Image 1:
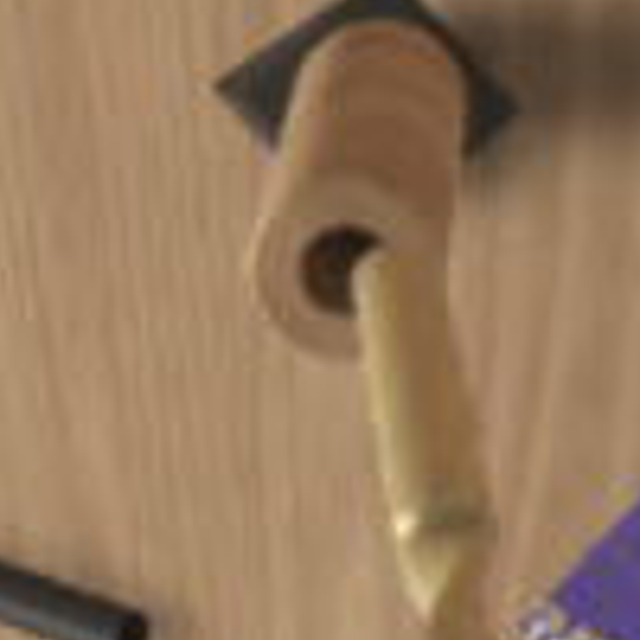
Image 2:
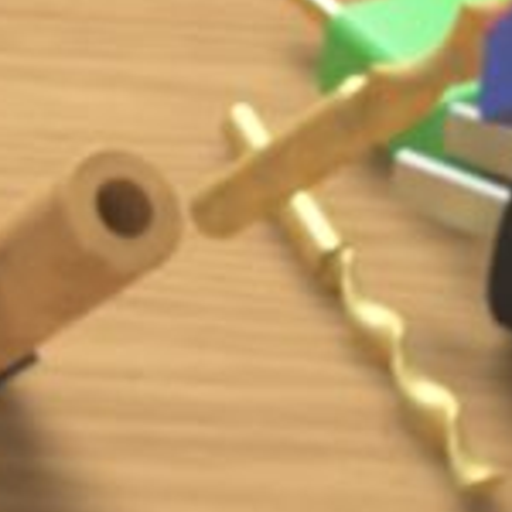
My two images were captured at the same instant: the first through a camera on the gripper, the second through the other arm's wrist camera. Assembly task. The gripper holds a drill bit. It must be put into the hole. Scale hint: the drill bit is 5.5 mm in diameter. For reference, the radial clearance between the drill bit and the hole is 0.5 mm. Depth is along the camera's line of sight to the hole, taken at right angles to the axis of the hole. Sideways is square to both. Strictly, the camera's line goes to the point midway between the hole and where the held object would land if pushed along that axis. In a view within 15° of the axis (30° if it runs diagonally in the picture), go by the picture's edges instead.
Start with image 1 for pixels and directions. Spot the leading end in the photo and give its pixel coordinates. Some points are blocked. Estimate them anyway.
(397, 278)
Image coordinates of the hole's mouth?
(346, 271)
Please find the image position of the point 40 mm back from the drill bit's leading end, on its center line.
(464, 624)
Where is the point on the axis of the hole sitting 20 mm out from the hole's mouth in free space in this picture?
(324, 378)
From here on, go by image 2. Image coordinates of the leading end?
(215, 212)
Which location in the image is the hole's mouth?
(124, 207)
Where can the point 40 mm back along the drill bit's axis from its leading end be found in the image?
(424, 74)
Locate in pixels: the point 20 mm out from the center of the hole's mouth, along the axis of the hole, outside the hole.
(231, 128)
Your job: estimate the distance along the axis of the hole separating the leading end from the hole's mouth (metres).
0.0116 m
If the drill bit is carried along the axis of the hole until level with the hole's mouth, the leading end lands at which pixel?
(153, 254)
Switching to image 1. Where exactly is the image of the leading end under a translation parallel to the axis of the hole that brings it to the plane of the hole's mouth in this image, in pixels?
(406, 220)
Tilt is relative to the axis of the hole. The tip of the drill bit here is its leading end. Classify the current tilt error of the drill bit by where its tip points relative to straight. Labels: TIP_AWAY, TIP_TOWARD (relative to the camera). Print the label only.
TIP_TOWARD
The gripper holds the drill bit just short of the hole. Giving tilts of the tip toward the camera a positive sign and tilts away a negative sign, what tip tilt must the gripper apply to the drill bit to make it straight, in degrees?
-6°
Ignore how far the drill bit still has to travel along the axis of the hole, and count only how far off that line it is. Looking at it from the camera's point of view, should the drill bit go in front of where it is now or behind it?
behind
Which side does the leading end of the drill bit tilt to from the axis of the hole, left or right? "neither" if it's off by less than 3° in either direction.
Left
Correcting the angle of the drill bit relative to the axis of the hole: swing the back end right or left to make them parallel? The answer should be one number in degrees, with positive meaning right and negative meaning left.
-9
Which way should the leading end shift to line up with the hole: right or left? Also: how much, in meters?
Left, 0.0033 m
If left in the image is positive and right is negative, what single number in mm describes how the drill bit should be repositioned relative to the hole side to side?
+3.3 mm
